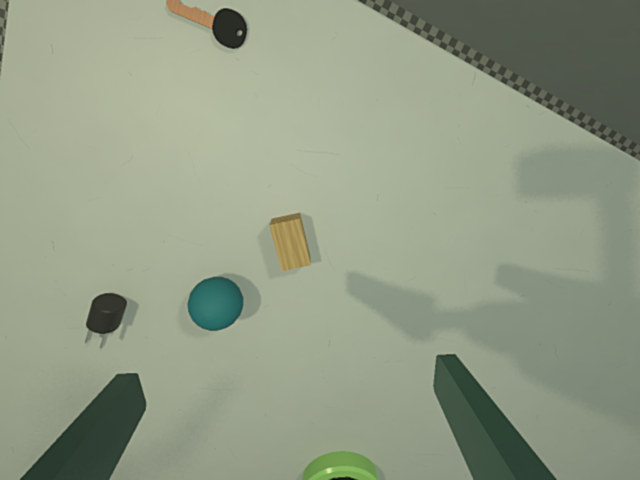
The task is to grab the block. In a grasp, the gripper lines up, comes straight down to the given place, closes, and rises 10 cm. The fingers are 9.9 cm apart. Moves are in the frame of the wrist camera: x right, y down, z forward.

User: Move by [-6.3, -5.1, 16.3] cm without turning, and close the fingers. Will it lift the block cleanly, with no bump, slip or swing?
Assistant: No
